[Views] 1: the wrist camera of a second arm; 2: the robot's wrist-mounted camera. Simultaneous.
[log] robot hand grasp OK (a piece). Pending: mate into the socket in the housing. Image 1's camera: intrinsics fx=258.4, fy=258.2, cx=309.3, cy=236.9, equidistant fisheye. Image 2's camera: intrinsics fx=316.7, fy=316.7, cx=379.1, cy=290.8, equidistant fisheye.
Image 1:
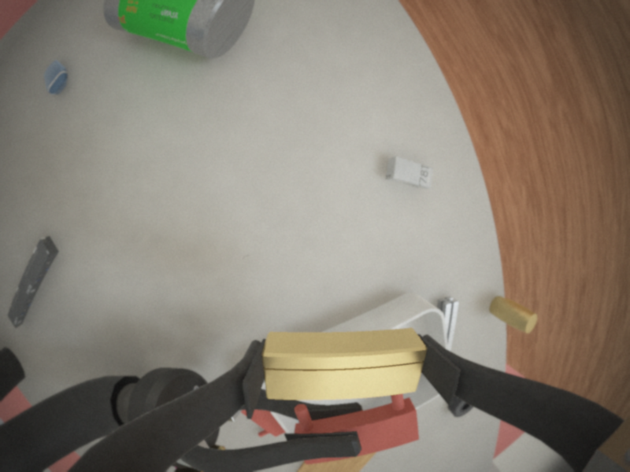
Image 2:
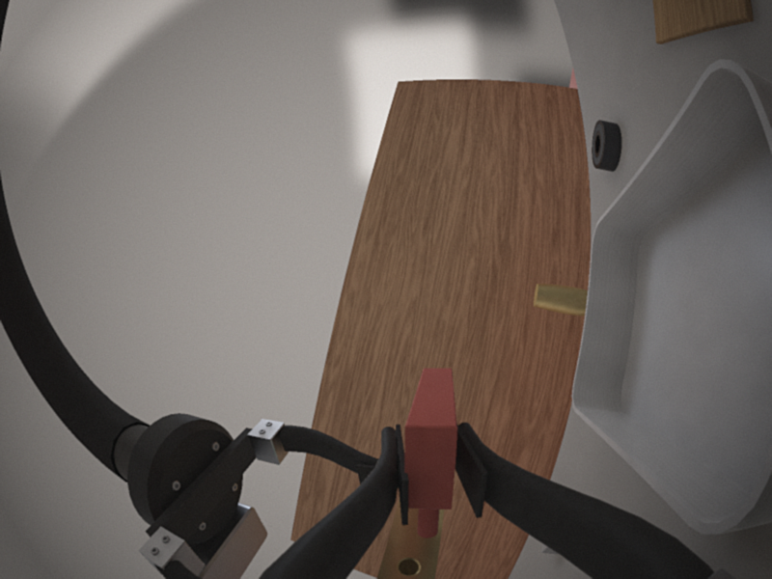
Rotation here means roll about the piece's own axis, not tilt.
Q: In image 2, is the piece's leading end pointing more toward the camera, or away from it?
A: Away
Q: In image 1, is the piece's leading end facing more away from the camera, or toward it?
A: Toward
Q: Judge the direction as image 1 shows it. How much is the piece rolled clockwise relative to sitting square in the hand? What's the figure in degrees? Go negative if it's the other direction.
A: -11.3
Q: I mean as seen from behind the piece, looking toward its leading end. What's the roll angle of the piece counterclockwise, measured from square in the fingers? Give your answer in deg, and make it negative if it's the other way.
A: -11.3
